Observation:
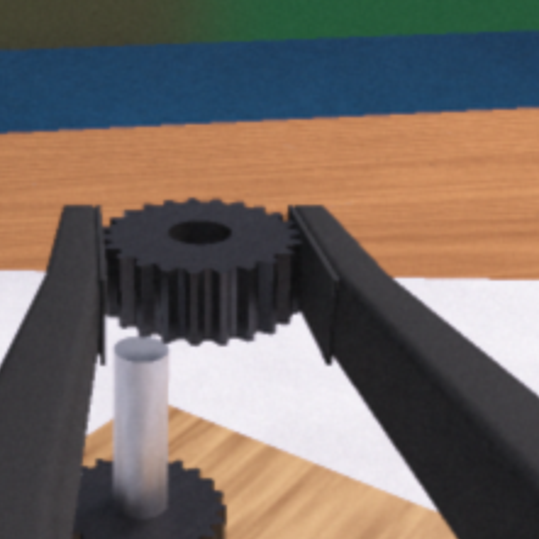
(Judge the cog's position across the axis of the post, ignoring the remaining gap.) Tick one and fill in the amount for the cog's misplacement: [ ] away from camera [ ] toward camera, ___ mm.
Toward camera, 8.8 mm
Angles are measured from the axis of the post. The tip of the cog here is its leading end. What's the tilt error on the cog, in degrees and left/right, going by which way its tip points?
2° right
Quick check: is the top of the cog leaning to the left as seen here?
Yes.
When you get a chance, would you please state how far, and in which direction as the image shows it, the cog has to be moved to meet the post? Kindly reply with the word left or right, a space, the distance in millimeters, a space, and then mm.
left 8.5 mm
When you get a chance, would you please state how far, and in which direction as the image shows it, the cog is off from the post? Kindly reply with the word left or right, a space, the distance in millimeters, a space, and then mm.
right 8.5 mm
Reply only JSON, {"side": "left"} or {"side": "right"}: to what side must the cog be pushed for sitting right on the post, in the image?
{"side": "left"}
